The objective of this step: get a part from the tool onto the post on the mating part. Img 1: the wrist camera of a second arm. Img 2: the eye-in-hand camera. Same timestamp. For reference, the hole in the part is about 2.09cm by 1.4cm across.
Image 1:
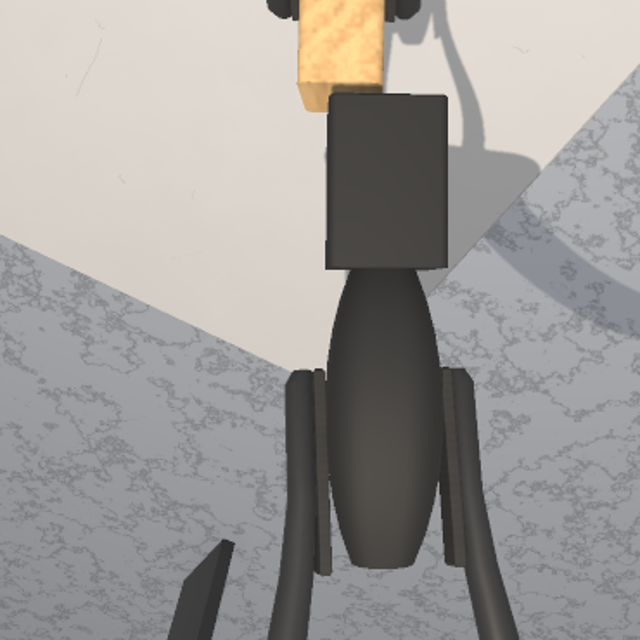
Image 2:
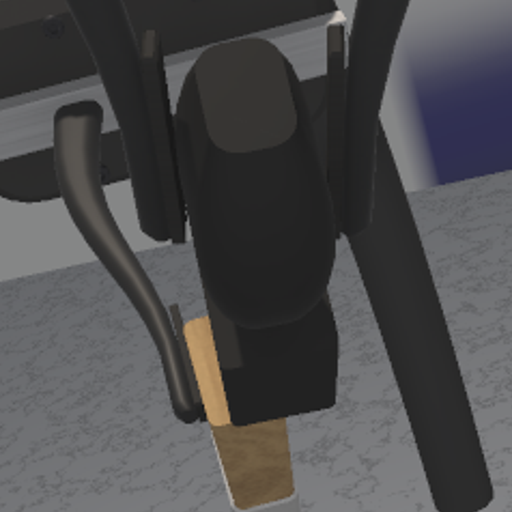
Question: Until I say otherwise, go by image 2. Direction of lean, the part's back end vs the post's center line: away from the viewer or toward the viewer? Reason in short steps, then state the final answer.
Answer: If it were straight, the part would be seen about 25° from end-on
It's seen about 23° from end-on
Its back end leans 25 - 23 = 2° toward the viewer, so its leading end points away from the viewer
Answer: Toward
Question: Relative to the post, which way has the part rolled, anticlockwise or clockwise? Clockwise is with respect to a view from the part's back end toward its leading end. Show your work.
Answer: Across its leading end, its midline runs from (218, 360) to (321, 339)
Matched to the post, that would run from (218, 363) to (320, 336)
So it's rolled about 4° clockwise
Answer: Clockwise
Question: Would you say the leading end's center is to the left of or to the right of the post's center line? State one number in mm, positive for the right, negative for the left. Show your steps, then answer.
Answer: Leading end at (269, 350), post at (232, 364)
Gap along the axis ≈ 1.7 mm
Pushed straight on, it lands at (270, 354)
Its miss has a component of 38.7 px to the right
Scale that way ≈ 6.18 px/mm
Offset = 38.7 / 6.18 = 6.3 mm
Answer: +6.3
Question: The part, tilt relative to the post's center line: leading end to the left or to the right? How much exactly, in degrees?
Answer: 1 degree left
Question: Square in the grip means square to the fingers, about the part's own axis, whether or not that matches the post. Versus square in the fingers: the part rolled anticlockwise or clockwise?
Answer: Anticlockwise
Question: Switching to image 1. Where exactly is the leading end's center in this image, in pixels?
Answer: (382, 109)
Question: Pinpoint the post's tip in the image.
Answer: (342, 98)
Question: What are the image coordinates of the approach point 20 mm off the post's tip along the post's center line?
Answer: (339, 228)
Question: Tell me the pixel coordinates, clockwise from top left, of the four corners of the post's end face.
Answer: (295, 81), (383, 82), (382, 113), (306, 112)
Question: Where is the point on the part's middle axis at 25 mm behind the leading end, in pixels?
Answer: (382, 273)
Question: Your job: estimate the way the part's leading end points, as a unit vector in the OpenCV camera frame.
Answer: [0.01, -1.00, 0.07]
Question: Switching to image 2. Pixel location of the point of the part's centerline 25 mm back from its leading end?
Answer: (263, 278)
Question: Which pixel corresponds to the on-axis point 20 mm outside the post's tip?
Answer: (220, 308)
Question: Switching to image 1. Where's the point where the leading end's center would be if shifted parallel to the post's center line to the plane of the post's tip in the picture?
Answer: (383, 99)
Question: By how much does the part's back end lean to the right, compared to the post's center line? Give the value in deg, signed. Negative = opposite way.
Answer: +1
